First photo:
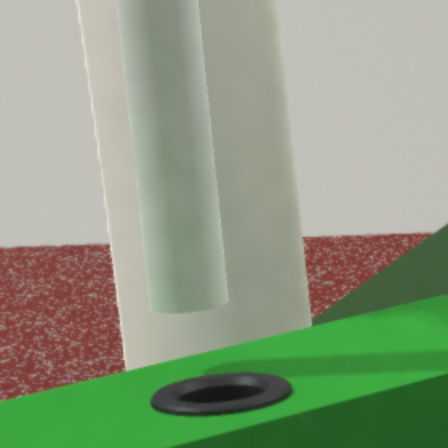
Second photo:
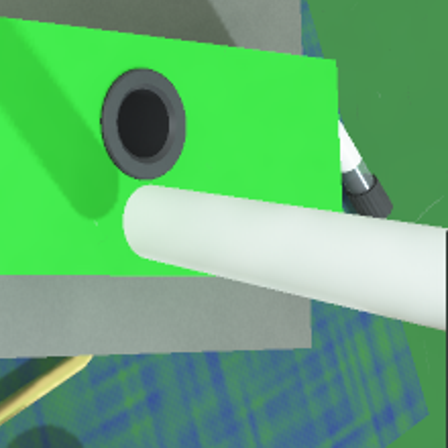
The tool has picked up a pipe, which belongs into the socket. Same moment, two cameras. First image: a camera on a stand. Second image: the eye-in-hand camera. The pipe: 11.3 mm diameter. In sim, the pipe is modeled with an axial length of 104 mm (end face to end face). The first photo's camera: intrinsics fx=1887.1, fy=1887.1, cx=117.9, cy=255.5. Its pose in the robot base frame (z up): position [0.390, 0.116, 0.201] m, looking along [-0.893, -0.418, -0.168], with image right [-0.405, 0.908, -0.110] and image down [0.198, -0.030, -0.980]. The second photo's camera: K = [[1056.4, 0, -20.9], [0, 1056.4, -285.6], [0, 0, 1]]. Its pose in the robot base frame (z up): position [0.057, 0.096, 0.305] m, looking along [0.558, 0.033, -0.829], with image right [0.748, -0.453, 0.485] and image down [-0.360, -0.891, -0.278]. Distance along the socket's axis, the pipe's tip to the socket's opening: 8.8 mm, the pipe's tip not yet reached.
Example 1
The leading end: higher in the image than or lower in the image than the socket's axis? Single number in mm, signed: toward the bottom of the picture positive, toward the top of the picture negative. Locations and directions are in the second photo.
+16
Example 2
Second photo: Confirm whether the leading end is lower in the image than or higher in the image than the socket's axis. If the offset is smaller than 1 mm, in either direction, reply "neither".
lower
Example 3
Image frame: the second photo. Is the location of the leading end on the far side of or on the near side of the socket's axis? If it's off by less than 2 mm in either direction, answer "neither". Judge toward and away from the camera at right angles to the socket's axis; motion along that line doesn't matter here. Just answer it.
near side
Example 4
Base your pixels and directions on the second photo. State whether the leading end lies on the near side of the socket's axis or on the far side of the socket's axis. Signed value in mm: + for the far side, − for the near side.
-5
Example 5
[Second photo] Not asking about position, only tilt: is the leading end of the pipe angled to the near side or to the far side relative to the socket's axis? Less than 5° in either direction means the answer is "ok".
ok
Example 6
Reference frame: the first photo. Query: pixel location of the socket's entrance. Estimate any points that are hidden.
(220, 389)
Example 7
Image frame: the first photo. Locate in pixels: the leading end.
(189, 304)
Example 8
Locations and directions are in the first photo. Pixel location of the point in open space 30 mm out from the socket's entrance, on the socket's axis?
(197, 170)
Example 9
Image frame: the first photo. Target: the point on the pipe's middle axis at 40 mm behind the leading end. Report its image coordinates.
(159, 24)
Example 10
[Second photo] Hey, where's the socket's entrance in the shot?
(146, 123)
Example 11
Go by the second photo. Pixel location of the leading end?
(150, 221)
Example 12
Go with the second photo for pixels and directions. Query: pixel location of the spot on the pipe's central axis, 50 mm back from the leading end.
(390, 267)
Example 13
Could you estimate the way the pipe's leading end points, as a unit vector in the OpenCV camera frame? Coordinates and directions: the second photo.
[-0.49, 0.28, 0.83]
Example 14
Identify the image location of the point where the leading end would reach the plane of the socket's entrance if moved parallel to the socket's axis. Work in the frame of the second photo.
(119, 215)
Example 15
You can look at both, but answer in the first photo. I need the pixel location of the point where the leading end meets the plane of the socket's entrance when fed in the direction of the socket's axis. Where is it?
(195, 364)
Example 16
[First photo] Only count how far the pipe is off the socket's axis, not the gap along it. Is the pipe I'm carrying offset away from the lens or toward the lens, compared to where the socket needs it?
It's offset away from the lens.
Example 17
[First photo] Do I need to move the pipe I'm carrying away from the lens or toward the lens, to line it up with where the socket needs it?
I need to move it toward the lens.
